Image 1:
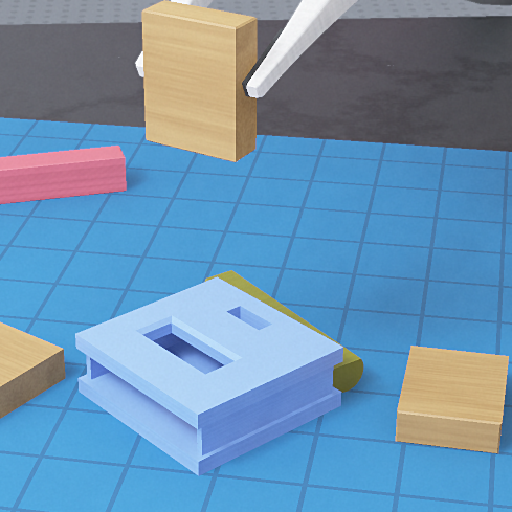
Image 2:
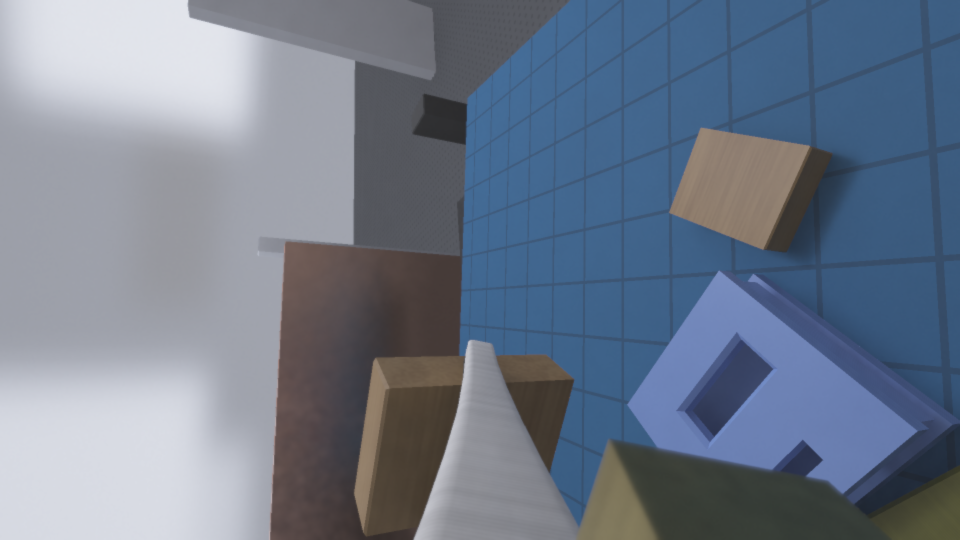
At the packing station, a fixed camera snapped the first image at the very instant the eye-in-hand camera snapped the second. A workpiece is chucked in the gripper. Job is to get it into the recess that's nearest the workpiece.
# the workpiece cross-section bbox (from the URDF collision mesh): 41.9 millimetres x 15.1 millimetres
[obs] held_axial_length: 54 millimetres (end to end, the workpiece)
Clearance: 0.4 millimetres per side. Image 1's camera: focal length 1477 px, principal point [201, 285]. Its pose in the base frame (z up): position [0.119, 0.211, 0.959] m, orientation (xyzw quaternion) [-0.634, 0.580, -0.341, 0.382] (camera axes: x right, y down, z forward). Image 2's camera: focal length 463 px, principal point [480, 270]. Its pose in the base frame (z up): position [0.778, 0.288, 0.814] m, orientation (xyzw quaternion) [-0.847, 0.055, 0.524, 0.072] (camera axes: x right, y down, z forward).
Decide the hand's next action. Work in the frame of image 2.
Twist the workpiece 18 degrees clockwise, as seen from its back end. Move the workpiece 6.5 mm up in the image and 3.8 mm away from the camera. Then push it straight in.
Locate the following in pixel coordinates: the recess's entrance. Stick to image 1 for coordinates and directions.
[188, 343]
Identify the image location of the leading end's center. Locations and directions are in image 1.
[200, 145]
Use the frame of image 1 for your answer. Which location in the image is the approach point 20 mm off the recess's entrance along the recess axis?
[187, 302]
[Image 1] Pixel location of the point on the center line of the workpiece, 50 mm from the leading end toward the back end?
[199, 23]
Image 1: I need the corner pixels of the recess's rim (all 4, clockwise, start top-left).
[142, 330], [171, 318], [235, 357], [206, 370]
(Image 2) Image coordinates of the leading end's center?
[545, 428]
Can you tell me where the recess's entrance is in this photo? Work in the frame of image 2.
[721, 392]
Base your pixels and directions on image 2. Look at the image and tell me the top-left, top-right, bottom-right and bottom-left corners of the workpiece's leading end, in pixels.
[548, 357], [574, 380], [542, 499], [520, 469]
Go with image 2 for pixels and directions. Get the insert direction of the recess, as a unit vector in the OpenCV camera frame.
[0.90, 0.06, 0.44]
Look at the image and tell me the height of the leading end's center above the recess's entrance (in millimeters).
88.0 mm
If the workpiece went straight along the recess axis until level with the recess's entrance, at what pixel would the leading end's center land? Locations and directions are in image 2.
[734, 408]
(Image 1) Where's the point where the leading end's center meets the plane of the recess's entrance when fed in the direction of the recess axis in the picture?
[203, 338]
